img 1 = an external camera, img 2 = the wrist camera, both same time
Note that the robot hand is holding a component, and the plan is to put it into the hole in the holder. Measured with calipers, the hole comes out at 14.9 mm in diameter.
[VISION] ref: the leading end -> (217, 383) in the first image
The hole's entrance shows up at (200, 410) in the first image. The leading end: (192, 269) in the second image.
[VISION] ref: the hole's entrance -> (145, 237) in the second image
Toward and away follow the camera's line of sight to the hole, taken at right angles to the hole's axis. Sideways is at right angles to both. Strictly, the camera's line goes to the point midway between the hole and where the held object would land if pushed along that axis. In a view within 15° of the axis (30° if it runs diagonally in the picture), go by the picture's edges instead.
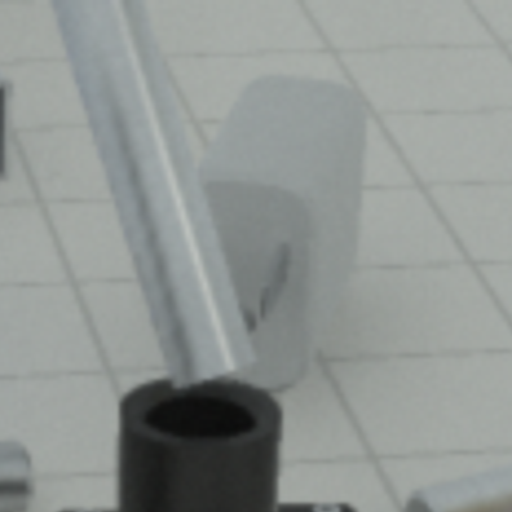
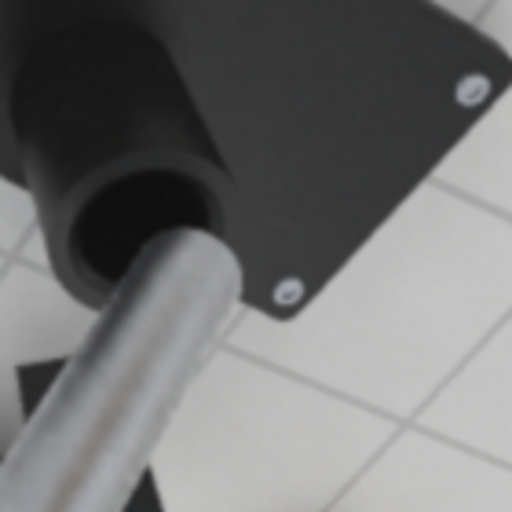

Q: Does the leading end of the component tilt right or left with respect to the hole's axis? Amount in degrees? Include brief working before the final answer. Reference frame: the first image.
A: Leading end at (217, 383)
50 mm back along its center line: (98, 7)
If it were straight, that would be at (234, 8)
The difference has a component of 138.5 px left
At about 7.92 px/mm, that's 138.5 / 7.92 = 17.5 mm
Its rear end leans asin(17.5 / 50) = 20° that way, so its leading end points right
So: right, 20°

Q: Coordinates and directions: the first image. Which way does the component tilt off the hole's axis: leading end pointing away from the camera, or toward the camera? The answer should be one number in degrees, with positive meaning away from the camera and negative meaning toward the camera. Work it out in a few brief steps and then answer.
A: If it were straight, the component would be seen about 65° from end-on
It's seen about 87° from end-on
Its rear end leans 87 - 65 = 22° away from the camera, so its leading end points toward the camera
So: -22

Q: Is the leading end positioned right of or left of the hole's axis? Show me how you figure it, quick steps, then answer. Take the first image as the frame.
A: Leading end at (217, 383), hole at (200, 410)
Gap along the axis ≈ 5.8 mm
Pushed straight in, it lands at (215, 423)
Its miss has a component of 15.1 px right
Scale that way ≈ 7.43 px/mm
Offset = 15.1 / 7.43 = 2.0 mm
So: right

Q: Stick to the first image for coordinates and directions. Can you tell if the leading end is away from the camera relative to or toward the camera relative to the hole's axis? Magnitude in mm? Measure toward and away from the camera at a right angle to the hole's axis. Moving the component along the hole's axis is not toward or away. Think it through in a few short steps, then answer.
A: The first image: leading end at (217, 383), hole at (200, 410)
The second image: leading end at (192, 269), hole at (145, 237)
Let g be the gap along the axis, d the offset away from the first image's camera, and s the offset to the right in the first image
s ≈ 2.0 mm
In the first image it looks 3.7 mm out along the axis: 0.9 g + 0.43 d = 3.7
In the second image it looks 5.1 mm out along the axis: 0.56 g - 0.74 d - 0.37 s = 5.1
Solving: g = 5.8 mm, d = -3.5 mm
So: toward, 3.5 mm
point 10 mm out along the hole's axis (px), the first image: (203, 341)
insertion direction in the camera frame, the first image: [-0.03, 0.79, 0.61]
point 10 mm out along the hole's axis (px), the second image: (164, 285)
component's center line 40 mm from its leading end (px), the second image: (57, 493)
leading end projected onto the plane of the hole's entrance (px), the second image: (181, 241)
